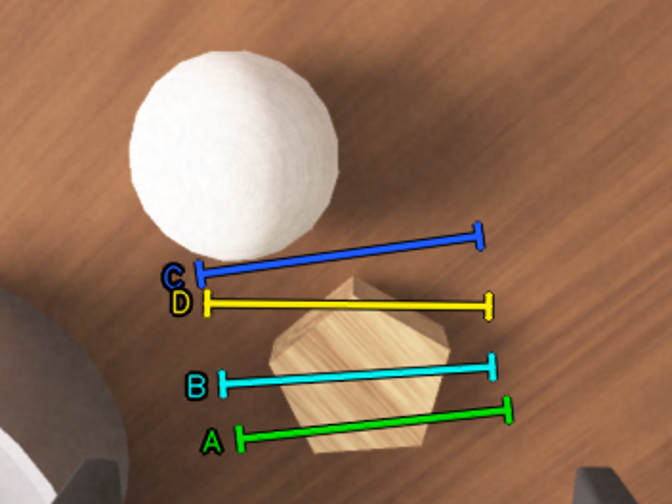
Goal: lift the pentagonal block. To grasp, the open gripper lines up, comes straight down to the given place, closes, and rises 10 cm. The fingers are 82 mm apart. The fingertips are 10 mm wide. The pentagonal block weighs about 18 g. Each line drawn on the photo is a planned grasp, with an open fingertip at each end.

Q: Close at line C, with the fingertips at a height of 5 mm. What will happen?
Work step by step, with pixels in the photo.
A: Open fingertips: (200, 274) and (479, 236)
Way in: clear.
Between the pads: nothing. They close 3 mm to the side of it.
Answer: The fingers miss it, and close on air.
